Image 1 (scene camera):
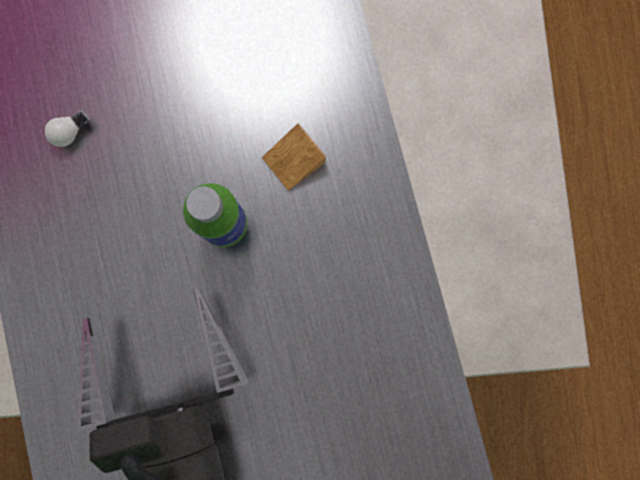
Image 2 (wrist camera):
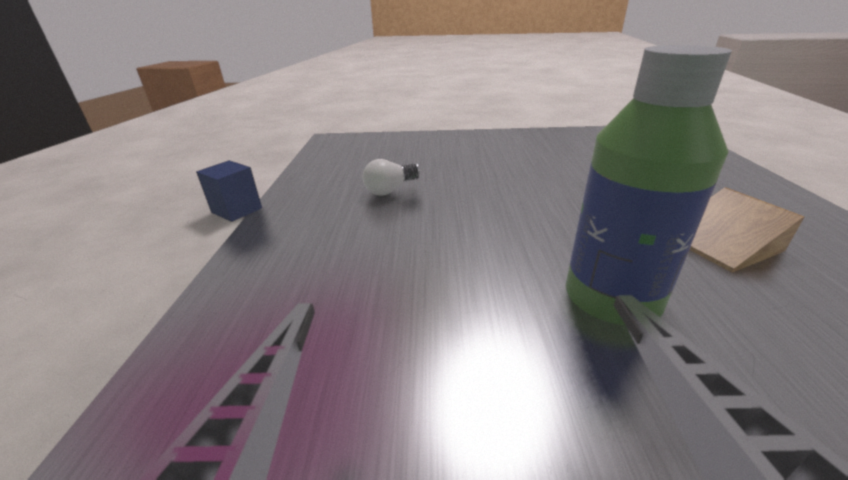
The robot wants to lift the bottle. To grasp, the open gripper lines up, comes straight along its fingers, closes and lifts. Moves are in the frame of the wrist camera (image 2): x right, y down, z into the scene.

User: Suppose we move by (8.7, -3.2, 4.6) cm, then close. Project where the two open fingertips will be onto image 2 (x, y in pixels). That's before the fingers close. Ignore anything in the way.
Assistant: (534, 219) and (757, 213)

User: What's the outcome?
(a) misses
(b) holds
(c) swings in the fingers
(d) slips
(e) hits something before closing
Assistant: b

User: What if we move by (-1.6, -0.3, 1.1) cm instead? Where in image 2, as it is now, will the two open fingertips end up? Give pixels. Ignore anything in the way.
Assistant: (278, 294) and (555, 287)

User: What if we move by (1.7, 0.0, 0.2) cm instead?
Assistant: (364, 306) and (661, 299)
